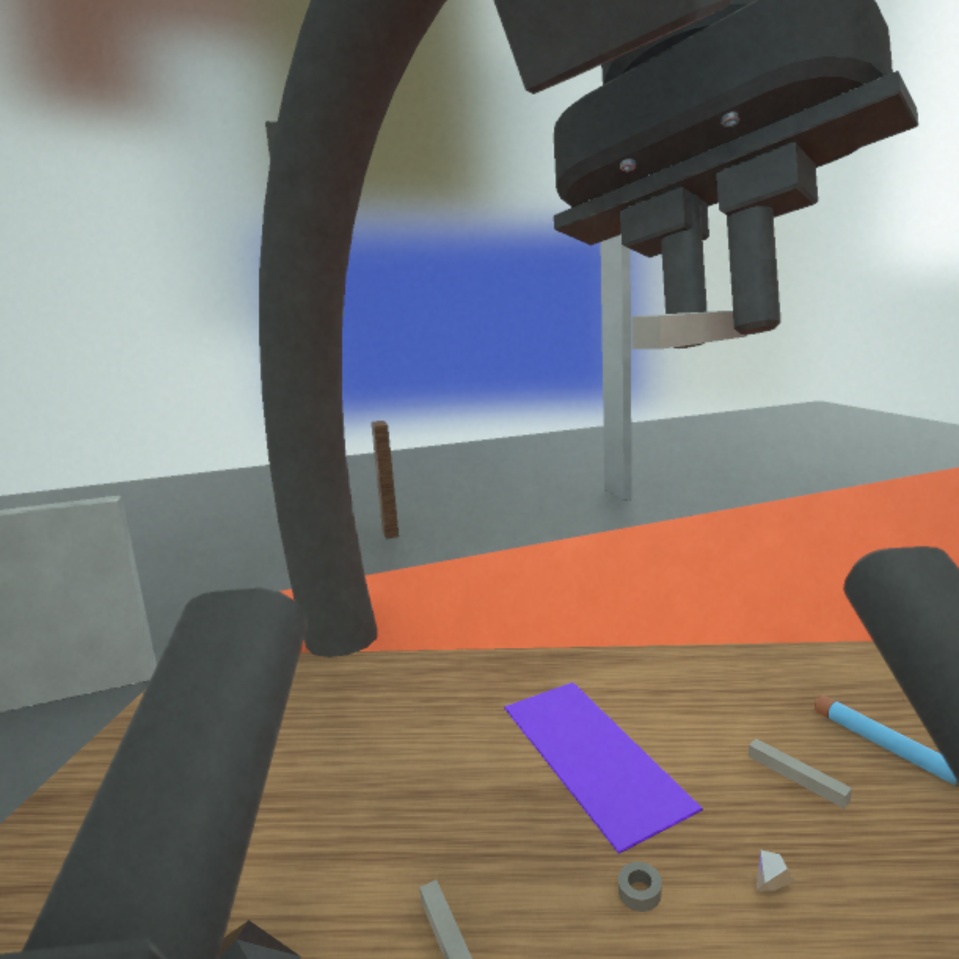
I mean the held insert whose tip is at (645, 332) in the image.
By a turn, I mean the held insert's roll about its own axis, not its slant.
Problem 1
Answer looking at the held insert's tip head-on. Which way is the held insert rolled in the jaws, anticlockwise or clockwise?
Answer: clockwise

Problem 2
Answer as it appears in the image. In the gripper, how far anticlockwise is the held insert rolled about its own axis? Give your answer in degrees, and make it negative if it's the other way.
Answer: -12
